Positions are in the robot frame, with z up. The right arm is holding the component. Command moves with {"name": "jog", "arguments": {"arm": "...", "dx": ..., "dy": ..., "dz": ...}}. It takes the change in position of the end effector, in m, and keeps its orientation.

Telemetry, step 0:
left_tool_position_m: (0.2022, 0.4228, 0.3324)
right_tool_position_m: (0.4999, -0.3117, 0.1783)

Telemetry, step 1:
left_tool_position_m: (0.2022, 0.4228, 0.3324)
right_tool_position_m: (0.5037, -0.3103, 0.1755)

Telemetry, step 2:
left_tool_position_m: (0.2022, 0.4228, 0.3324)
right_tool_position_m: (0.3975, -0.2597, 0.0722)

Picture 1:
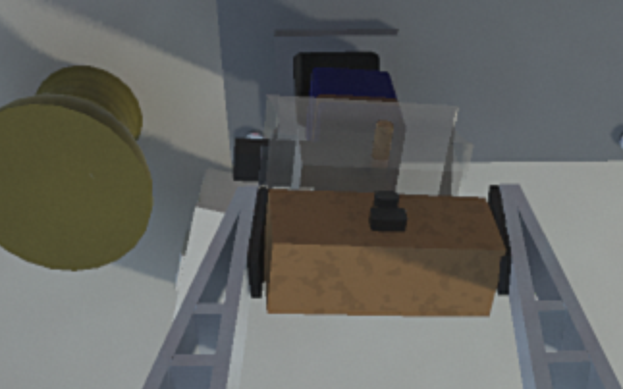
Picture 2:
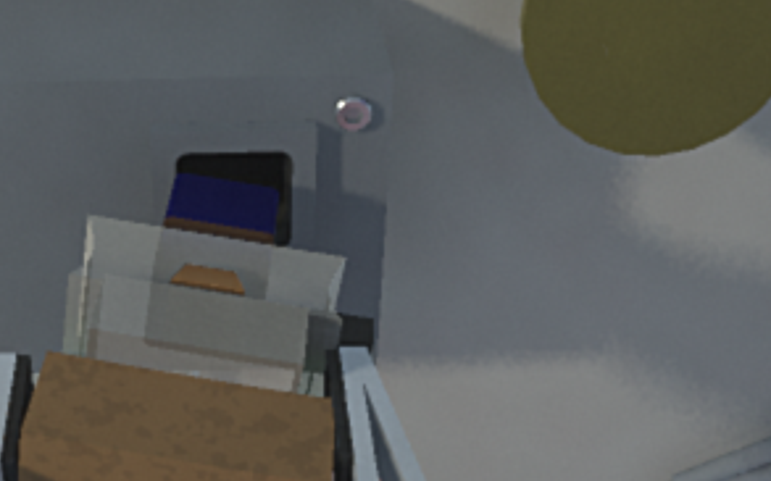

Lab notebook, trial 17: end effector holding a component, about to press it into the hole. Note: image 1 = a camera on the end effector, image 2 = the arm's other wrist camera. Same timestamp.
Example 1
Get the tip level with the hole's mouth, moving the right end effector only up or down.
{"name": "jog", "arguments": {"arm": "right", "dx": 0.0000, "dy": 0.0000, "dz": -0.0047}}
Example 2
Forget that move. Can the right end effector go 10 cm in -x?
{"name": "jog", "arguments": {"arm": "right", "dx": -0.1000, "dy": 0.0000, "dz": 0.0000}}
